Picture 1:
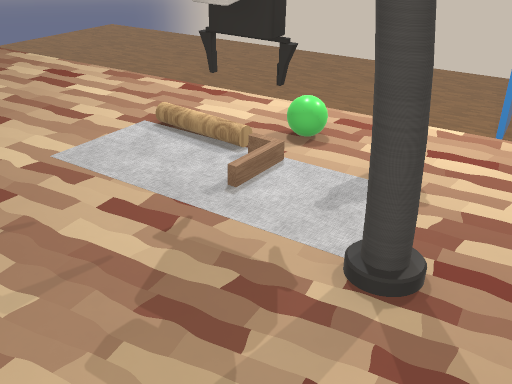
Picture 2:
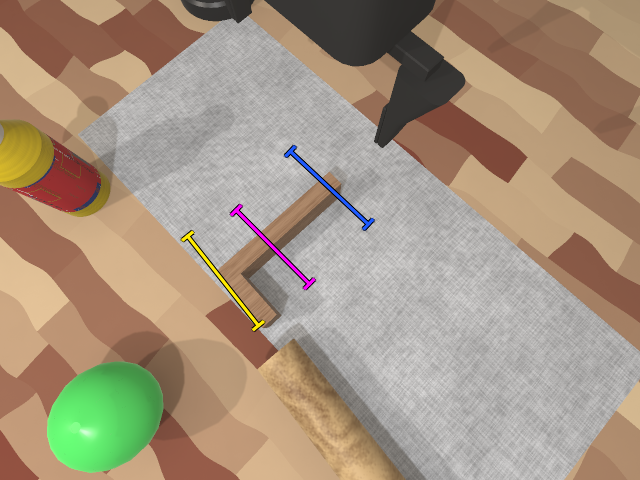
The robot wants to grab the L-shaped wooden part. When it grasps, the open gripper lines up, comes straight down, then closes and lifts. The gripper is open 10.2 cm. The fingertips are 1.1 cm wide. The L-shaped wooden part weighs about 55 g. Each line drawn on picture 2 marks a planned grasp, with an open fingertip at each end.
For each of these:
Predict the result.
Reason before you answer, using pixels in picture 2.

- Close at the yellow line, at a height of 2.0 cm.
Open fingertips: (187, 236) and (258, 325)
Way in: a finger hits the L-shaped wooden part at (260, 322).
Answer: A finger hits the L-shaped wooden part on the way in.
